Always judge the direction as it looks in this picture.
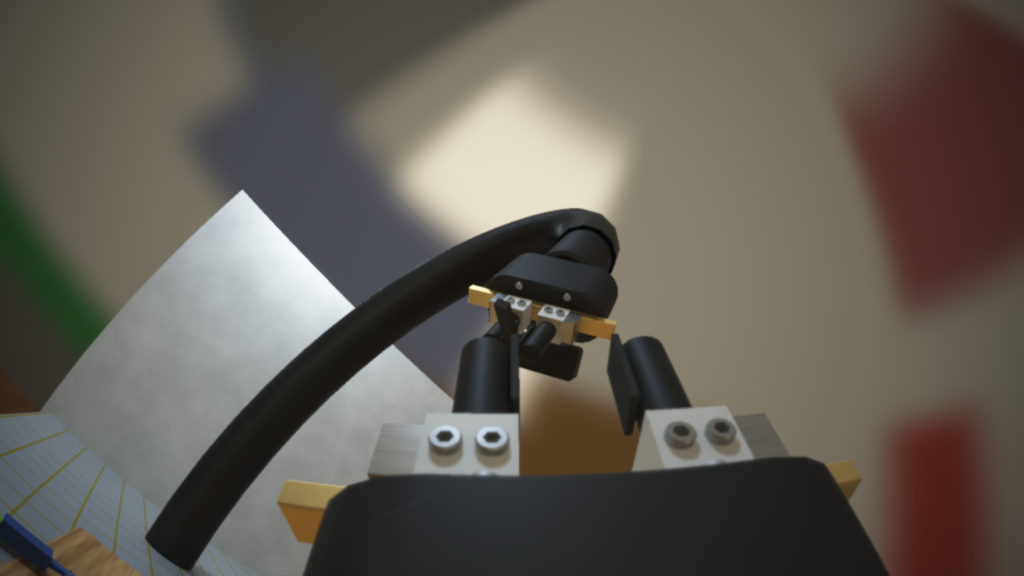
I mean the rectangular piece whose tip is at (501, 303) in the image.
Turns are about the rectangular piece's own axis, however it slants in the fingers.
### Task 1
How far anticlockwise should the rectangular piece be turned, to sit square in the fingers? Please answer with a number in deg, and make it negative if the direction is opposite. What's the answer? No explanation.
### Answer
10
